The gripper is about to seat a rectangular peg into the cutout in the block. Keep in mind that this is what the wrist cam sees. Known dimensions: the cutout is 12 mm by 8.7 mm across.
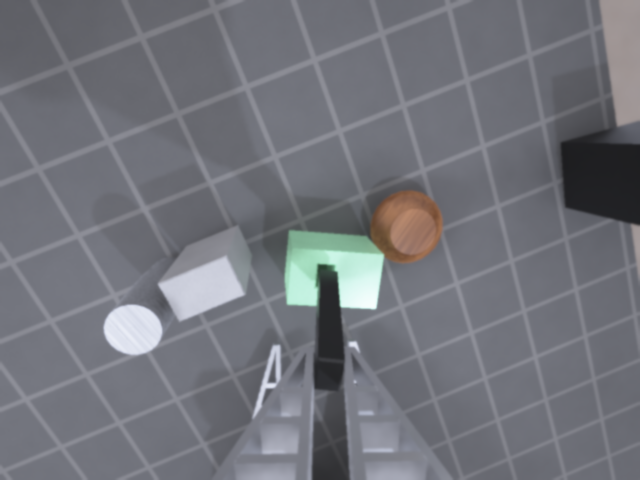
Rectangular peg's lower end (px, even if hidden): [327, 281]
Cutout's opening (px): [325, 276]
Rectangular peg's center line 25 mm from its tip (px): [327, 306]
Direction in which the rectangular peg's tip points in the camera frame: [0.00, -0.32, 0.95]
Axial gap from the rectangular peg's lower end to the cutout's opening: 7 mm
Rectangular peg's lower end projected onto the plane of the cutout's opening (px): [325, 276]
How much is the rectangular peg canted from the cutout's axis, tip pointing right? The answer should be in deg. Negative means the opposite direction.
8
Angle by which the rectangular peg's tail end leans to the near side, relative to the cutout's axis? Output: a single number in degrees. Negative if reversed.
-1
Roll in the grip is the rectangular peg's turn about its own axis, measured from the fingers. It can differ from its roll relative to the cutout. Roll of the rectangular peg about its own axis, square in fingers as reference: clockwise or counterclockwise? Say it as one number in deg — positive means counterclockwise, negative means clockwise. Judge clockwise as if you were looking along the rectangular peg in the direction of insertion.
-8
